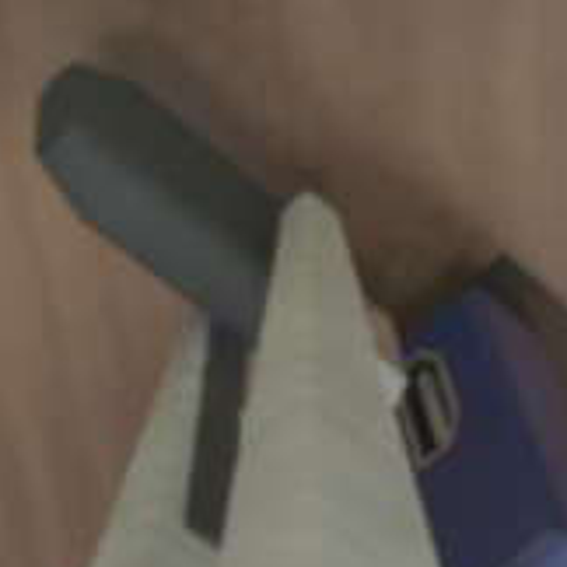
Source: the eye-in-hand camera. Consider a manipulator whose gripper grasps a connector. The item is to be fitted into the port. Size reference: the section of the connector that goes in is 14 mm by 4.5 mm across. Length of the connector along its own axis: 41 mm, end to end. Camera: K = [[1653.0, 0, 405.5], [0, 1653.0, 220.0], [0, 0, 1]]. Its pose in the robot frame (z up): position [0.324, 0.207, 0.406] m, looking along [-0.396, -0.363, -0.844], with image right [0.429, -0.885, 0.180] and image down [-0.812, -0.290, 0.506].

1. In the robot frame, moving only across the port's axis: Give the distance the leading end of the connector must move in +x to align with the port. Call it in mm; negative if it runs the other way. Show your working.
Move down in the image ≈ 0.3 mm, along [-0.87, 0.33, 0.36]
Move away from the camera ≈ 5.5 mm, along [-0.34, 0.13, -0.93]
x: 0.3 × -0.87 + 5.5 × -0.34 = -2.1 mm
So: -2.1
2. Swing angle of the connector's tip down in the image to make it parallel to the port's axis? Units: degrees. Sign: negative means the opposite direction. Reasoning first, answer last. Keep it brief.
Tip at [382, 364]
30 mm back along its center line: [151, 182]
If it were straight, that would be at [147, 186]
The difference has a component of 5.8 px up in the image
At about 11.52 px/mm, that's 5.8 / 11.52 = 0.5 mm
Its tail end leans asin(0.5 / 30) = 1° that way, so its tip points down in the image
So: -1
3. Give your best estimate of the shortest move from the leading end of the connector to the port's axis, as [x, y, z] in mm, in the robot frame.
[-2.1, 0.8, -5.0]
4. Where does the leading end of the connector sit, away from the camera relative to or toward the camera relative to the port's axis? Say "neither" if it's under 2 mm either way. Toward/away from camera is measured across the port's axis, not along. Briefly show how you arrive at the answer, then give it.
Tip at [382, 364], port at [427, 402]
Gap along the axis ≈ 10.2 mm
Pushed straight in, it lands at [453, 418]
Its miss has a component of 30.3 px toward the camera
Scale that way ≈ 5.55 px/mm
Offset = 30.3 / 5.55 = 5.5 mm
So: toward
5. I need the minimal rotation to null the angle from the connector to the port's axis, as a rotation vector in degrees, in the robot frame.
[0, 0, 1]
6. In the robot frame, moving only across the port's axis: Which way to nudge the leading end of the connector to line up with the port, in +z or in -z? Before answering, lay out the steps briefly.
Move down in the image ≈ 0.3 mm, along [-0.87, 0.33, 0.36]
Move away from the camera ≈ 5.5 mm, along [-0.34, 0.13, -0.93]
z: 0.3 × 0.36 + 5.5 × -0.93 = -5.0 mm
So: -z
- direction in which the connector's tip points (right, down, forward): [0.66, 0.57, 0.48]
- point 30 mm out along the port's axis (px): [210, 239]
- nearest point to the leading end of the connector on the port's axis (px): [358, 350]
